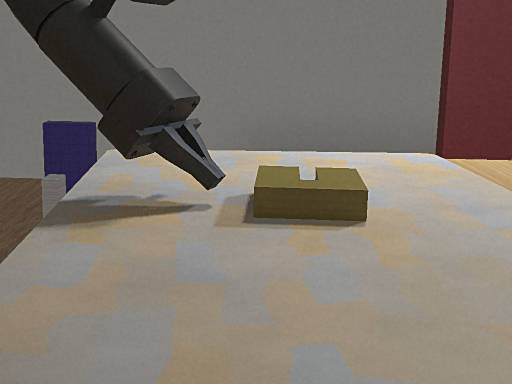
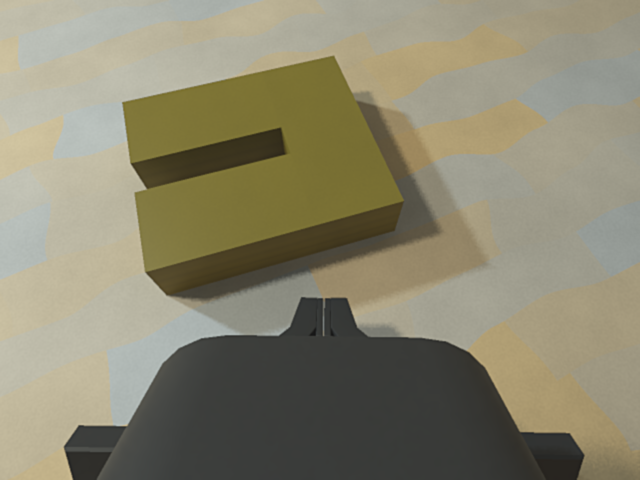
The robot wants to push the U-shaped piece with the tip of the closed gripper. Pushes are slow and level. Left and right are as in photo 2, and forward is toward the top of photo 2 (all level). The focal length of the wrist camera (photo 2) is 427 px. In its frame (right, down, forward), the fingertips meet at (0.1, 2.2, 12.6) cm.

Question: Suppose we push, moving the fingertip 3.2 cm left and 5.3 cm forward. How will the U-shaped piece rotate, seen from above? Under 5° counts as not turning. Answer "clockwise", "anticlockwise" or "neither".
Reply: clockwise

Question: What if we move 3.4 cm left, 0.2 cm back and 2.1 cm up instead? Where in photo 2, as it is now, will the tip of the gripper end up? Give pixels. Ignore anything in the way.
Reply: (189, 296)

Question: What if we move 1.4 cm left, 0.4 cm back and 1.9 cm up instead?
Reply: (267, 305)

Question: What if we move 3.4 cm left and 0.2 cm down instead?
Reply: (209, 317)

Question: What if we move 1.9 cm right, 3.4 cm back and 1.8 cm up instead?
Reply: (411, 438)
